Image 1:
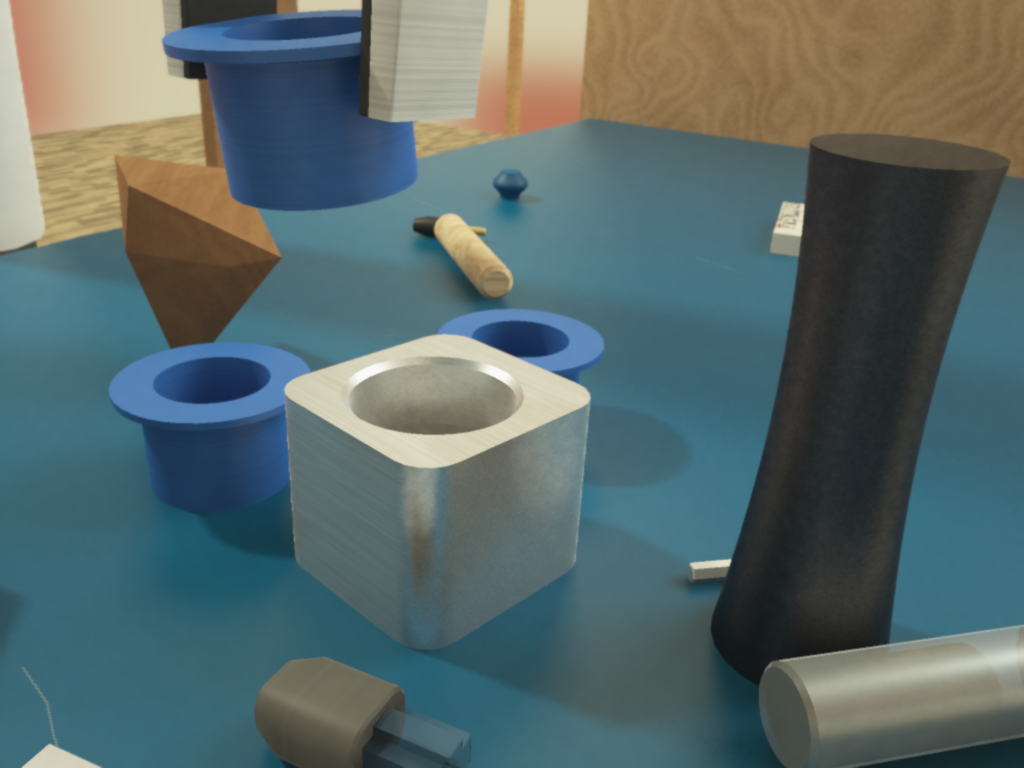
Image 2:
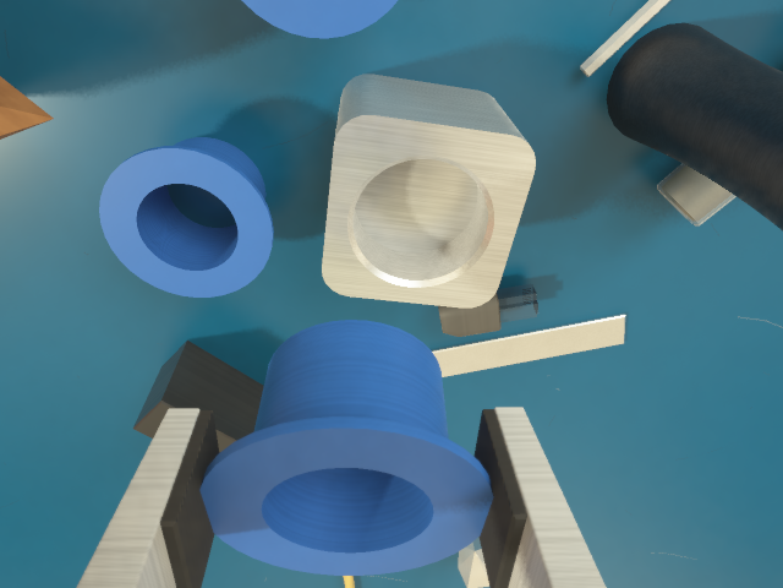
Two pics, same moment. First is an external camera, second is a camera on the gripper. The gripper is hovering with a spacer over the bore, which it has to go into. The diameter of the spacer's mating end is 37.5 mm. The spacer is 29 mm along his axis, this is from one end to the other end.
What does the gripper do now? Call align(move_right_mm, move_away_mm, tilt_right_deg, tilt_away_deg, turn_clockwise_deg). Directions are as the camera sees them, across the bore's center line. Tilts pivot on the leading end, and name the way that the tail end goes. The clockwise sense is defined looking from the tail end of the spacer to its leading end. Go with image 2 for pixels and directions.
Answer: align(18.7, -12.1, 2, -6, 0)
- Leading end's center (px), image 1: (325, 181)
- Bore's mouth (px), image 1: (433, 392)
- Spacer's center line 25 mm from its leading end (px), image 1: (306, 51)
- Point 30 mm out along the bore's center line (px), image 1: (434, 263)
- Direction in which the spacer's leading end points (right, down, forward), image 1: [0.04, 0.87, 0.49]
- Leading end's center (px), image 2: (355, 382)
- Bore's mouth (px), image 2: (421, 226)
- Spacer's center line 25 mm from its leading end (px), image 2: (349, 492)
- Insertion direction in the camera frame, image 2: [-0.04, -0.55, 0.84]
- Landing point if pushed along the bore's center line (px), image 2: (357, 268)
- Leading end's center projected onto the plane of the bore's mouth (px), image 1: (333, 388)
